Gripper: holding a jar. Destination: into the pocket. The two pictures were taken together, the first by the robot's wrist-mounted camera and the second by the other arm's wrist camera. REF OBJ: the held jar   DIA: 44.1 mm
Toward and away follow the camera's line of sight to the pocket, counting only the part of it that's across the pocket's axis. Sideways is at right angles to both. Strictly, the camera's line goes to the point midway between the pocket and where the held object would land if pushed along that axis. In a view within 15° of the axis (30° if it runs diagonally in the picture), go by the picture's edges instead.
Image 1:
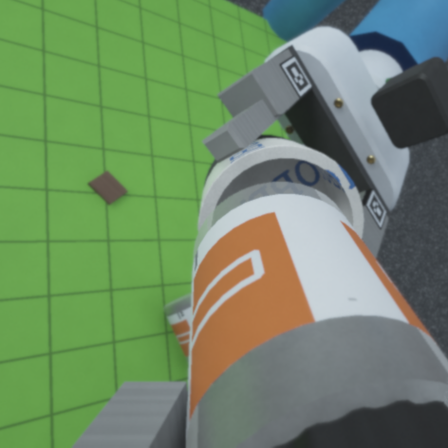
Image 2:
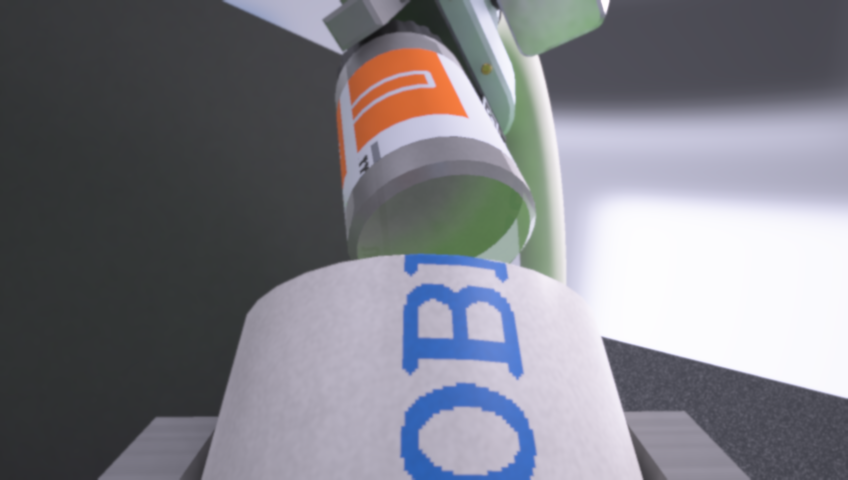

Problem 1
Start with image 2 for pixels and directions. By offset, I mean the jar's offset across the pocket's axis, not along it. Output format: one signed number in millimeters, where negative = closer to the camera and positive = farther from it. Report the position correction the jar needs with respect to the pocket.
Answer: -5

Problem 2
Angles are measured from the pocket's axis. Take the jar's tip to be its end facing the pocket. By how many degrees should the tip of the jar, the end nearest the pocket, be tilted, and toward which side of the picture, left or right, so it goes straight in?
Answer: 10.1° to the left

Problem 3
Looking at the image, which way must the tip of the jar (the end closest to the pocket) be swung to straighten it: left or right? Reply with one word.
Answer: left

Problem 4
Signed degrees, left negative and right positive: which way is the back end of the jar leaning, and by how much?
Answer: -10.1°

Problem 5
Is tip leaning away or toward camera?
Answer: toward

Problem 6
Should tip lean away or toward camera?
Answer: away

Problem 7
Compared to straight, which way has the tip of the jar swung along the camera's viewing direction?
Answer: Toward the camera

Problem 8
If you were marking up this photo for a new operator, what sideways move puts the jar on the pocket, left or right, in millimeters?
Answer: Left, 6 mm

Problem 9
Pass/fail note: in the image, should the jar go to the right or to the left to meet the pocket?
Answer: To the left

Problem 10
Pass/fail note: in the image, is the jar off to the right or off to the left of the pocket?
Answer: Off to the right
